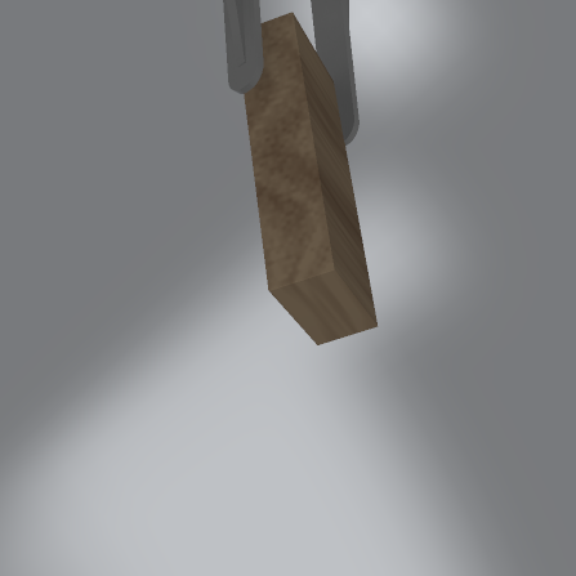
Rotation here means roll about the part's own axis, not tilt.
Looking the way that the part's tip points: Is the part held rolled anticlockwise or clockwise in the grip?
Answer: Anticlockwise
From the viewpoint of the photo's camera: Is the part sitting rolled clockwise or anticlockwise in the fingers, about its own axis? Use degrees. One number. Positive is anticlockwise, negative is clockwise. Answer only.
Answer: -23.7
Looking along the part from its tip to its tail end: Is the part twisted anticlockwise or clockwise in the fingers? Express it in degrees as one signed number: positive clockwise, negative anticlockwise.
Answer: 23.7
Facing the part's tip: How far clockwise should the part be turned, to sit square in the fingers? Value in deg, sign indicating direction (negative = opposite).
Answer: -23.7
